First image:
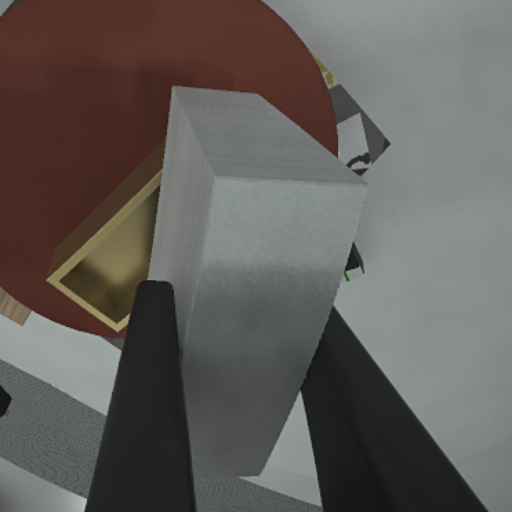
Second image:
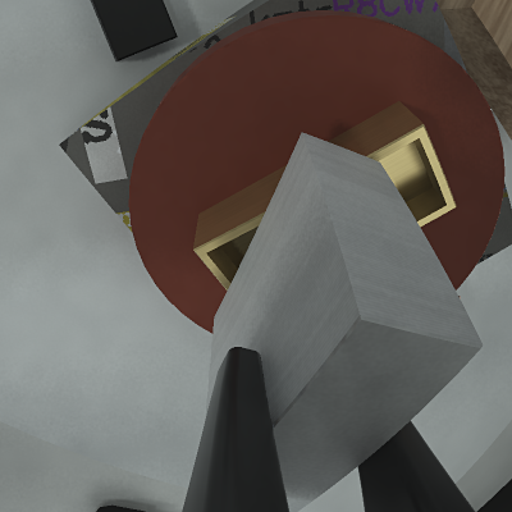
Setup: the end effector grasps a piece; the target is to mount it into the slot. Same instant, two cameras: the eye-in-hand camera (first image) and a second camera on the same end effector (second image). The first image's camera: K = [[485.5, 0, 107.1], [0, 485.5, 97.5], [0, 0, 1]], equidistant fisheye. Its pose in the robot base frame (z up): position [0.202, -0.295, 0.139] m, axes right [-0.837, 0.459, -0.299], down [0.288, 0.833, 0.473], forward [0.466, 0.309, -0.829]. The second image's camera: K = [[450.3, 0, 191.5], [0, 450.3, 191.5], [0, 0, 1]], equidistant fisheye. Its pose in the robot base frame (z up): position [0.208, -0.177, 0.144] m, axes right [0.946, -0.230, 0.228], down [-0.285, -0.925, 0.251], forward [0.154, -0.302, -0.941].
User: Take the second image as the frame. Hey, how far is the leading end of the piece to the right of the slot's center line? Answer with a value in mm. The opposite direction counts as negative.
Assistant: -10
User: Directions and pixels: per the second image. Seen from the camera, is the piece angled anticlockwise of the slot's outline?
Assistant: Yes
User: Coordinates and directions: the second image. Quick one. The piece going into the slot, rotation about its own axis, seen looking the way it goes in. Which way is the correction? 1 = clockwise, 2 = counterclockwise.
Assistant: 1
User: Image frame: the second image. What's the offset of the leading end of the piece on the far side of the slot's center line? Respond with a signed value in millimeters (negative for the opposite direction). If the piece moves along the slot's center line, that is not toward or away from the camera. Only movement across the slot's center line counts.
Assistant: 2
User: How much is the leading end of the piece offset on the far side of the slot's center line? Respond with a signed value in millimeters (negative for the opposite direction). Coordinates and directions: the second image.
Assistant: 2
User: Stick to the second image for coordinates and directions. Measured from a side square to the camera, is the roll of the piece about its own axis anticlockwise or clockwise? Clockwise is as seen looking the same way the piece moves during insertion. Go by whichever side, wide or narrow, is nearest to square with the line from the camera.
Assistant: clockwise
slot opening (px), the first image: (166, 233)
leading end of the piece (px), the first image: (198, 206)
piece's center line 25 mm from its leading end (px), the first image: (215, 259)
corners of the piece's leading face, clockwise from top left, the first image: (172, 85), (257, 93), (217, 305), (144, 301)
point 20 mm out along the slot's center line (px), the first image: (172, 277)
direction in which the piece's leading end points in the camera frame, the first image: [0.04, -0.21, 0.98]
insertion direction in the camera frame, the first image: [0.04, -0.21, 0.98]
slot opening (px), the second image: (329, 230)
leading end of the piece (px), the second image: (290, 248)
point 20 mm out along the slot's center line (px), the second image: (343, 282)
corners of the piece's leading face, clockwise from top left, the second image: (301, 131), (379, 161), (279, 334), (214, 316)
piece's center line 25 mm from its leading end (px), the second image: (300, 319)
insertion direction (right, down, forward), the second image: [0.10, -0.47, 0.88]
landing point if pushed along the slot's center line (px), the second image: (290, 247)
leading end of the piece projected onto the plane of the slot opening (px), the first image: (198, 206)
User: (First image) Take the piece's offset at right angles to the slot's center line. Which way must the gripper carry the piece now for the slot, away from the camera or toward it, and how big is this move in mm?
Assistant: Away from the camera, 5 mm.
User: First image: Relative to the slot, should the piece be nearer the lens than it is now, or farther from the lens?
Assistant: Farther
